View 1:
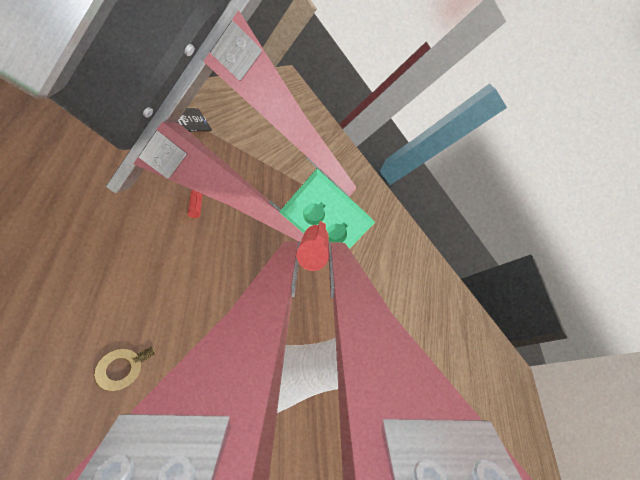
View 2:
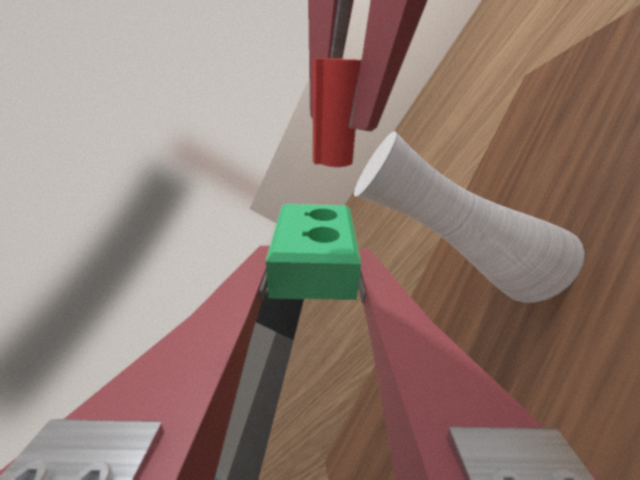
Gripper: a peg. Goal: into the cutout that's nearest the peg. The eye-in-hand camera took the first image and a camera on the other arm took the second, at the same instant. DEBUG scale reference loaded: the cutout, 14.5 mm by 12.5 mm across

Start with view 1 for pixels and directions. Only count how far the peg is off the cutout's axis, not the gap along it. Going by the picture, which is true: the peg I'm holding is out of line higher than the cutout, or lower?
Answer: lower
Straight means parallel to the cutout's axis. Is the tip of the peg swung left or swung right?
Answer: It's swung right.
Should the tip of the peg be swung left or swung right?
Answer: It should be swung left.
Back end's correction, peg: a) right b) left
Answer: a
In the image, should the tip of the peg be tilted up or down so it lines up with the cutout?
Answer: up
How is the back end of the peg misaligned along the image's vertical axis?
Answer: Tilted up
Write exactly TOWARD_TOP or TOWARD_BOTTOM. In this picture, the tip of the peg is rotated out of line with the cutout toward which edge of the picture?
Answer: TOWARD_BOTTOM
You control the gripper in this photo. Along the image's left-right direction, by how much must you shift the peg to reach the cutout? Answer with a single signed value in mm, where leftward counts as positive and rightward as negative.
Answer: +1.5 mm
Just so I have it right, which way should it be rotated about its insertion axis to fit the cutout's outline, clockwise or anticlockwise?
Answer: Clockwise
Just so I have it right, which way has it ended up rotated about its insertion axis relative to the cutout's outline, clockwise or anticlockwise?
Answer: Anticlockwise
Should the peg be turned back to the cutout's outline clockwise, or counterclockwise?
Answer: clockwise
